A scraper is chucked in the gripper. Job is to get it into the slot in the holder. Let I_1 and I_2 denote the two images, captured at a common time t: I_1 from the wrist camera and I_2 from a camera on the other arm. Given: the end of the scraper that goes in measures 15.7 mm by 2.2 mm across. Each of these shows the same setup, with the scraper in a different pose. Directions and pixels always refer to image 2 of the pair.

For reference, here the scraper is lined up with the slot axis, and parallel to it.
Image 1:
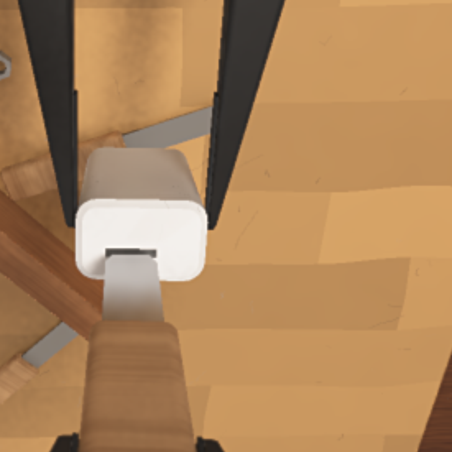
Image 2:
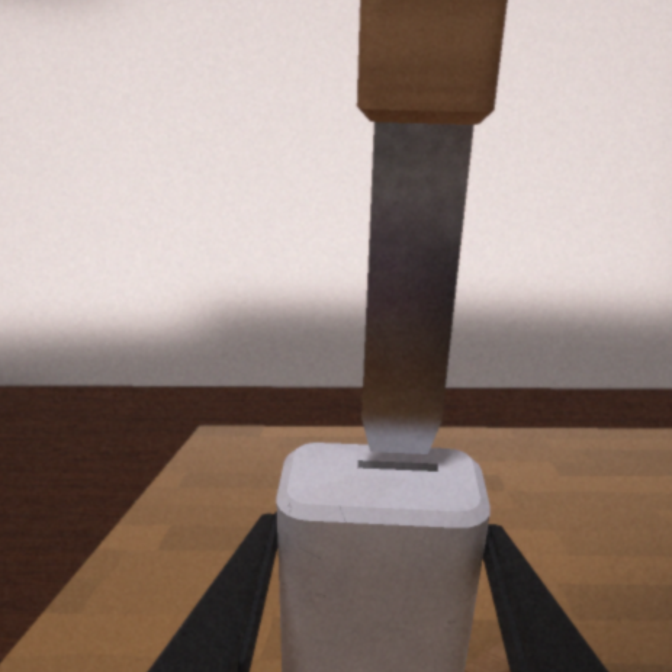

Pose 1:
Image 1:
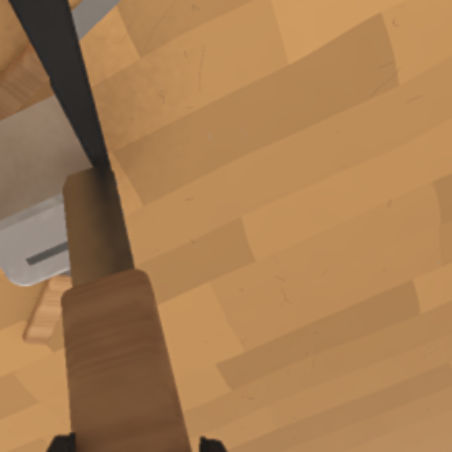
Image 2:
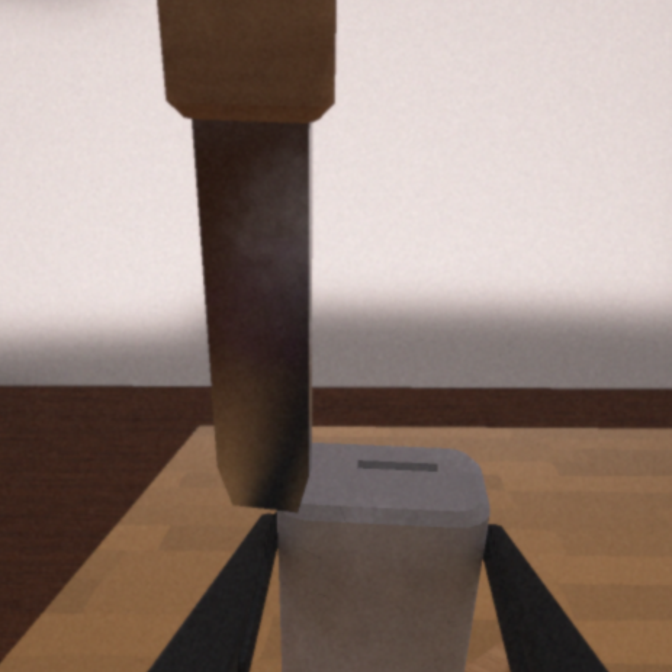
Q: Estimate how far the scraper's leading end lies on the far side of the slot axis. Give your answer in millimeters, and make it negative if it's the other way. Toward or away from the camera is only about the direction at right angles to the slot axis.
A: -22.8
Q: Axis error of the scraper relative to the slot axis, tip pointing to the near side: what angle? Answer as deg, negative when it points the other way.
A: 1
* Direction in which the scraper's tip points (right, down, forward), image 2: [-0.02, 0.87, 0.49]
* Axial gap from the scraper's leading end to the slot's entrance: 5.7 mm

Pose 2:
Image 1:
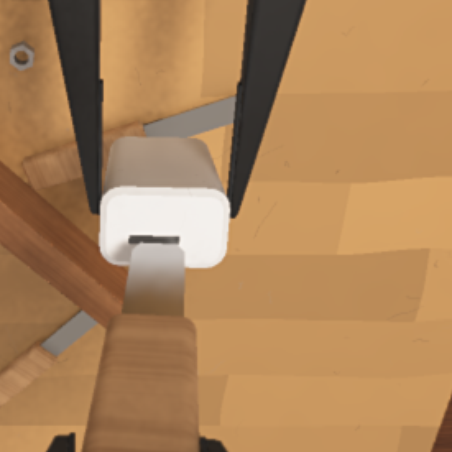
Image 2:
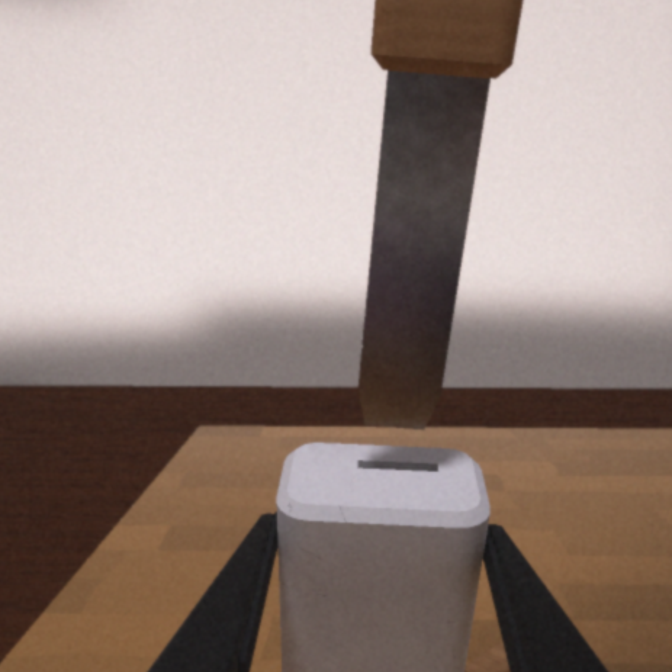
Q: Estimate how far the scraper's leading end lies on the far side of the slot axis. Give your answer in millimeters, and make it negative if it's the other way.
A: -1.7
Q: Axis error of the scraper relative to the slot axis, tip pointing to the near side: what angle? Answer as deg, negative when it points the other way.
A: 2
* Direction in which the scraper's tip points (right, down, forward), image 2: [-0.07, 0.87, 0.48]
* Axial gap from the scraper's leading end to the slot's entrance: 10.2 mm
